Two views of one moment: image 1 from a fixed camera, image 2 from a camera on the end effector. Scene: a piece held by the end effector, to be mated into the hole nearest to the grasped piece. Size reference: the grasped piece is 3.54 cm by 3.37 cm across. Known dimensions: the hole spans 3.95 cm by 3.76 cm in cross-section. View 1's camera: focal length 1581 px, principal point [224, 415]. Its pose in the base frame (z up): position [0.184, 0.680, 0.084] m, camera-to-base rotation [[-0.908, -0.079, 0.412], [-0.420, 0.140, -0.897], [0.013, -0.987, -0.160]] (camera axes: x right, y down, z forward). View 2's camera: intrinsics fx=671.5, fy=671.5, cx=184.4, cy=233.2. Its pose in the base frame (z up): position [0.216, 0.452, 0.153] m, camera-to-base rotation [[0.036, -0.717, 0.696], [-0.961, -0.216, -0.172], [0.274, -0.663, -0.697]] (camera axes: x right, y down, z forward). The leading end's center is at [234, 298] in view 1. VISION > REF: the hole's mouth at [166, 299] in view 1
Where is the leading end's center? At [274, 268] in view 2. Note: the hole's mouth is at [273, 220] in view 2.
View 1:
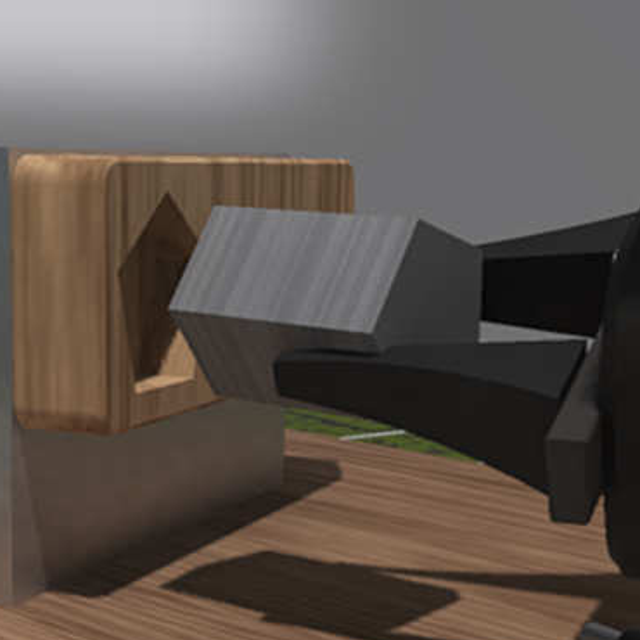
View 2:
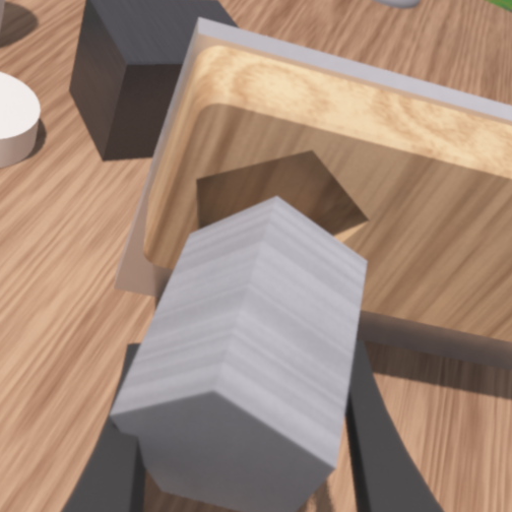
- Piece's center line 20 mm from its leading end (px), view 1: [320, 308]
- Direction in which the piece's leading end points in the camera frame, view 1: [-0.77, -0.13, 0.63]
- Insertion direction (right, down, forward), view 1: [-0.91, -0.08, 0.41]
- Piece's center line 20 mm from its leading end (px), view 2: [253, 343]
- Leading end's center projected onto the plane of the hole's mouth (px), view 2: [270, 216]
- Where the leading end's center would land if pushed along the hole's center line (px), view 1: [164, 294]

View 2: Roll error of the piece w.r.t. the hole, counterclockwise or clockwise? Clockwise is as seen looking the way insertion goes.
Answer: Counterclockwise

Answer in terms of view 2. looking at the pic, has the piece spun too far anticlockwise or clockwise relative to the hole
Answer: anticlockwise

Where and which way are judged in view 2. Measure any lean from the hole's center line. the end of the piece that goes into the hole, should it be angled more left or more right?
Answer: left

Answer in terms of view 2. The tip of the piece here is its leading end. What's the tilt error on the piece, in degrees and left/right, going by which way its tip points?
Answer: 14.3° right

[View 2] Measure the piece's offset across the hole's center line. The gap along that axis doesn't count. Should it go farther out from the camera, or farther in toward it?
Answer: Farther out from the camera, 1.3 mm.

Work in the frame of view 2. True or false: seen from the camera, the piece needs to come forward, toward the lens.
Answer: False

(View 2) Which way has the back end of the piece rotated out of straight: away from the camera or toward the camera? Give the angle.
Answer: Toward the camera, 5.4°

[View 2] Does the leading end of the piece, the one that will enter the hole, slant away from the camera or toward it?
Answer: away

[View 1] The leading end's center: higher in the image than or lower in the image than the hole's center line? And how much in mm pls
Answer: 0.8 mm higher

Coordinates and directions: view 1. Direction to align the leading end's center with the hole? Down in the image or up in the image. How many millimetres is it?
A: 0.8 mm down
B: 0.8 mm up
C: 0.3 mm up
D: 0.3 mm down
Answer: A
